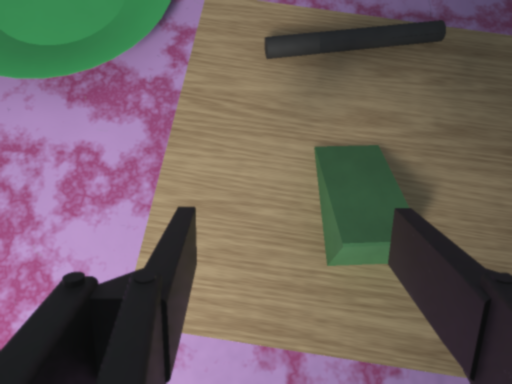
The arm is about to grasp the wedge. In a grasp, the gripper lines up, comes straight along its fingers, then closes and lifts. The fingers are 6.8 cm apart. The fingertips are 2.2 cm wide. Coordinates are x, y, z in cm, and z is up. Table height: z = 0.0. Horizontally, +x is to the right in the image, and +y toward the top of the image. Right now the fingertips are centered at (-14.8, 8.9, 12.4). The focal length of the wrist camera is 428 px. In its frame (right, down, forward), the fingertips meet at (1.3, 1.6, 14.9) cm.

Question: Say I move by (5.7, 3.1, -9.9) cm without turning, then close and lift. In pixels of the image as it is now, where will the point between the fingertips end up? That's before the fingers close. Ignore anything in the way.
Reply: (369, 235)

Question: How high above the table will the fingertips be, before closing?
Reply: 2.5 cm

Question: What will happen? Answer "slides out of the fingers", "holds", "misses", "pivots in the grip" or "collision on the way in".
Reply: holds

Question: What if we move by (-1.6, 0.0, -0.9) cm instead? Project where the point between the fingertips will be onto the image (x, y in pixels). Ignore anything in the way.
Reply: (248, 243)

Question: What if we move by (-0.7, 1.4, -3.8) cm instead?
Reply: (266, 231)

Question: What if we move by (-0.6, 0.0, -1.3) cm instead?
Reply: (273, 246)

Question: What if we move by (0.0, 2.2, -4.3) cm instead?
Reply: (281, 216)

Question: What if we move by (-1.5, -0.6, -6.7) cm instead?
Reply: (247, 288)

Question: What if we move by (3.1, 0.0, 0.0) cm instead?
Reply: (383, 237)

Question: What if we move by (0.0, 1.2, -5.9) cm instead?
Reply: (279, 246)

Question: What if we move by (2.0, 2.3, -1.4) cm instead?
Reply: (337, 191)
